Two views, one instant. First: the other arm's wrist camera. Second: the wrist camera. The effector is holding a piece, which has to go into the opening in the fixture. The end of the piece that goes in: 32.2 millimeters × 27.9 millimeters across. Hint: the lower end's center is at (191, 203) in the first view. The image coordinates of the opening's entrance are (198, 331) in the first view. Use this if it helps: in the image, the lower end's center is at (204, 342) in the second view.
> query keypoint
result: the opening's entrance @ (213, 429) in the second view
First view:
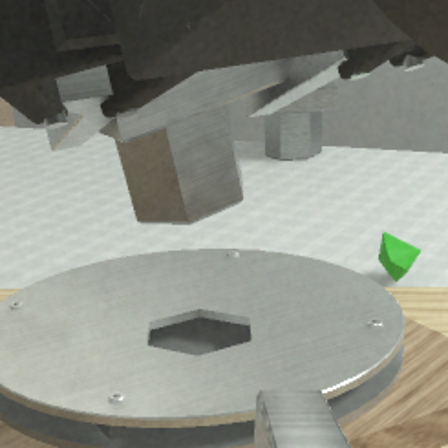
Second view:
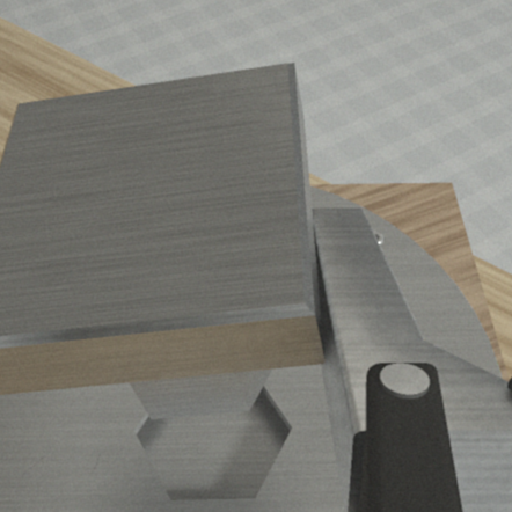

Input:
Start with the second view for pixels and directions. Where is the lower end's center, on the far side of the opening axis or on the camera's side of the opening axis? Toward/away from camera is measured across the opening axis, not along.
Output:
camera's side
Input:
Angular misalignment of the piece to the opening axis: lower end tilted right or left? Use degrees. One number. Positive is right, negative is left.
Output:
11
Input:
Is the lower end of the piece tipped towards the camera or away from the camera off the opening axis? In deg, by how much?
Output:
1° towards
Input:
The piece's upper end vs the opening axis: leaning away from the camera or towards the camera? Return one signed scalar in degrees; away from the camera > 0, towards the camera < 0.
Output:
1
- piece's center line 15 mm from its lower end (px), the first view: (178, 149)
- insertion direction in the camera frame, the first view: [0.08, 0.92, 0.40]
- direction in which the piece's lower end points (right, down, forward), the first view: [0.25, 0.86, 0.46]
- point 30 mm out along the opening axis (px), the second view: (209, 356)
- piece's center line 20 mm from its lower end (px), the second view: (175, 275)
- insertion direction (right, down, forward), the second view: [0.00, 0.69, 0.72]
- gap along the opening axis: 37 mm
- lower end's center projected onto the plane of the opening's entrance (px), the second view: (210, 436)
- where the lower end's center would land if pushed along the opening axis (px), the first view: (199, 333)
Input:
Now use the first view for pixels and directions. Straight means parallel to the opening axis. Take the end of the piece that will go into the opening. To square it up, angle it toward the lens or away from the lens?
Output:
Toward the lens
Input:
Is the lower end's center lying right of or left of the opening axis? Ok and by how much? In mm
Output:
0 mm
